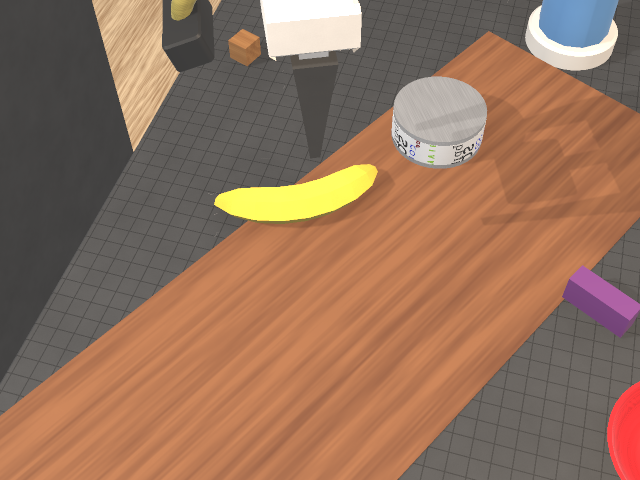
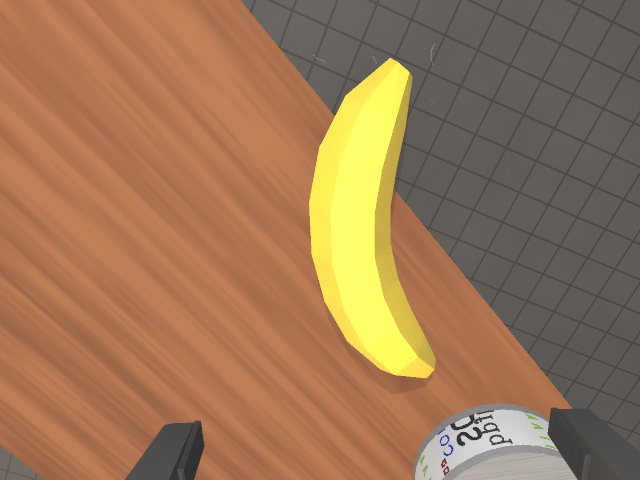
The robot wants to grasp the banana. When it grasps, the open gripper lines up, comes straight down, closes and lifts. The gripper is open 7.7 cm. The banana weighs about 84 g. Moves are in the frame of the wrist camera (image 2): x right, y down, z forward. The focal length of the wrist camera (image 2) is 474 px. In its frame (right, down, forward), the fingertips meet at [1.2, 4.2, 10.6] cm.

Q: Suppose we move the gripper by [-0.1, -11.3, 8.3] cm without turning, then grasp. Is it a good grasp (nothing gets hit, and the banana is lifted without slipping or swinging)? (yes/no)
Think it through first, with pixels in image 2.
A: Open fingertips: [251, 64] and [444, 56]
Their height above the table: 0.7 cm
Way in: clear.
The fingers overlap it by 0.4 cm from their tips.
They only catch its edge, so the first finger pushes it aside.
Answer: no

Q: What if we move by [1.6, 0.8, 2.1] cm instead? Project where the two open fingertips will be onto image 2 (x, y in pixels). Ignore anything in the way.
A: [282, 429] and [571, 419]

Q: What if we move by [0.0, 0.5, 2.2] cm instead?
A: [222, 417] and [509, 407]
